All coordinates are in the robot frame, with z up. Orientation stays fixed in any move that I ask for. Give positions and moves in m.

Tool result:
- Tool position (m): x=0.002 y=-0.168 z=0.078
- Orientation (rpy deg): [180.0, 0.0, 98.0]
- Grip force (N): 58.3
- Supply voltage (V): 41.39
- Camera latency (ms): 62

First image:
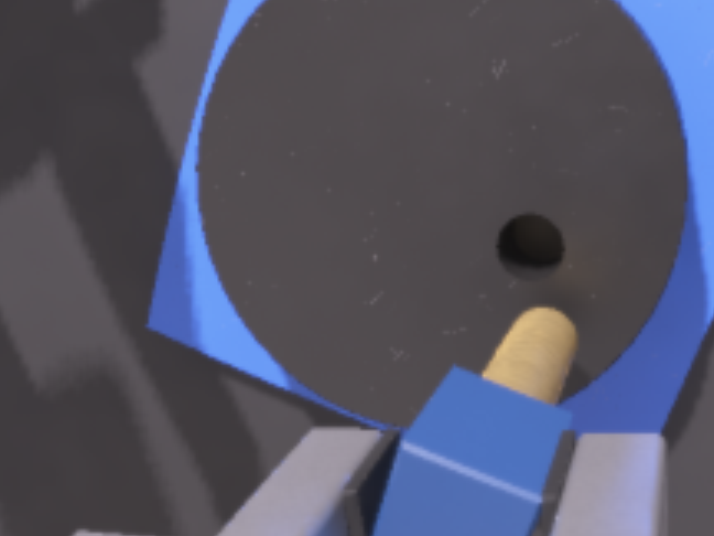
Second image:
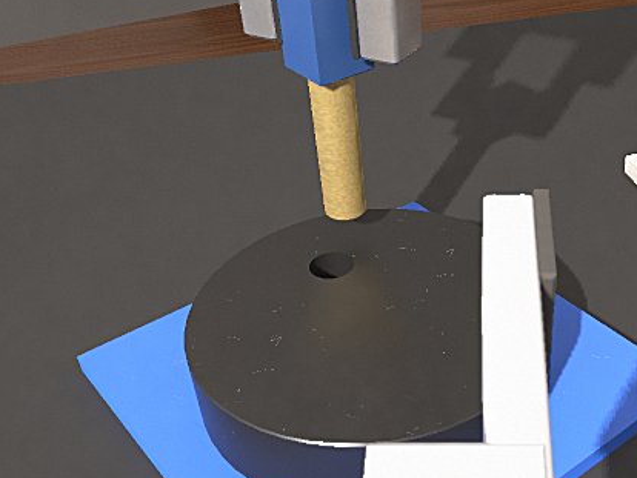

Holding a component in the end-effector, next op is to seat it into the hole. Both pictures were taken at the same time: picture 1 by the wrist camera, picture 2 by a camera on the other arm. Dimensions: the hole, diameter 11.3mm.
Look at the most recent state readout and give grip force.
58.3 N
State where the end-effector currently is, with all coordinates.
x=0.002 y=-0.168 z=0.078
